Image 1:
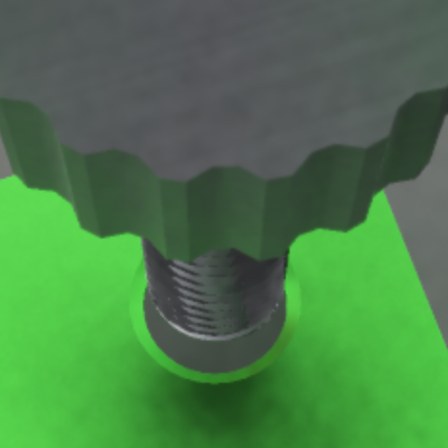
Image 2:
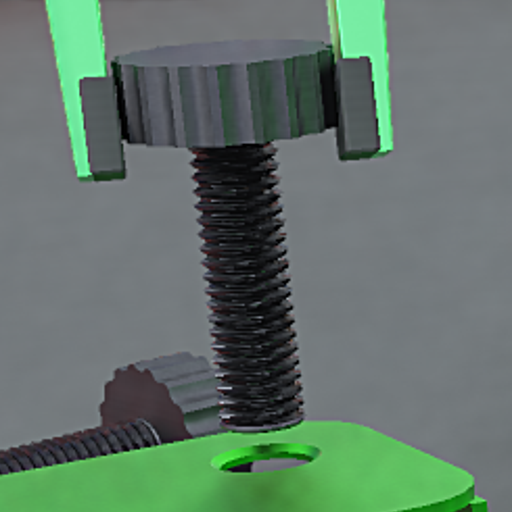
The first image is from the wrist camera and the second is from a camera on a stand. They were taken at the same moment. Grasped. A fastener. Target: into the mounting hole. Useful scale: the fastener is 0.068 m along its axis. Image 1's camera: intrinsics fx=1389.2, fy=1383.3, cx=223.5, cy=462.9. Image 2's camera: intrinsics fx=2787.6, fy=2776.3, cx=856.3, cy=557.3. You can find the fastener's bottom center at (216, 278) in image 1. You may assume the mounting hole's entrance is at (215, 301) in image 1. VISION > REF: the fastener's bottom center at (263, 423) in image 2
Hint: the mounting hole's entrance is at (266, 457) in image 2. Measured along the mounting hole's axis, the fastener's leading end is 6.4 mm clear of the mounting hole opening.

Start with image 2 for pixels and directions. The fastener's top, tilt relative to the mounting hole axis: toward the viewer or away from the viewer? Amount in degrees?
0°
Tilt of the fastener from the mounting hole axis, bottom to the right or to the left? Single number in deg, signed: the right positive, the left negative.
0
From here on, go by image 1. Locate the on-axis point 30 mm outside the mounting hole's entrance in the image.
(214, 196)
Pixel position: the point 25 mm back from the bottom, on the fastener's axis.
(216, 185)
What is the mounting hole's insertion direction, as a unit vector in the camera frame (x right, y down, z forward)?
[0.00, 0.22, 0.97]
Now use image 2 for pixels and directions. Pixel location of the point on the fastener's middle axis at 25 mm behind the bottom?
(248, 289)
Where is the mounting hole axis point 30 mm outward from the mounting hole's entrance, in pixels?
(248, 297)
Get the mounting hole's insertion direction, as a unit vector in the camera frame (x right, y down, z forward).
[0.04, 0.95, 0.30]
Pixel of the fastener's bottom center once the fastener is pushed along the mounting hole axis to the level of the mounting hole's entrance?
(266, 456)
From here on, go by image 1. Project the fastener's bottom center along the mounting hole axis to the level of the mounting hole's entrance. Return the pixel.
(216, 297)
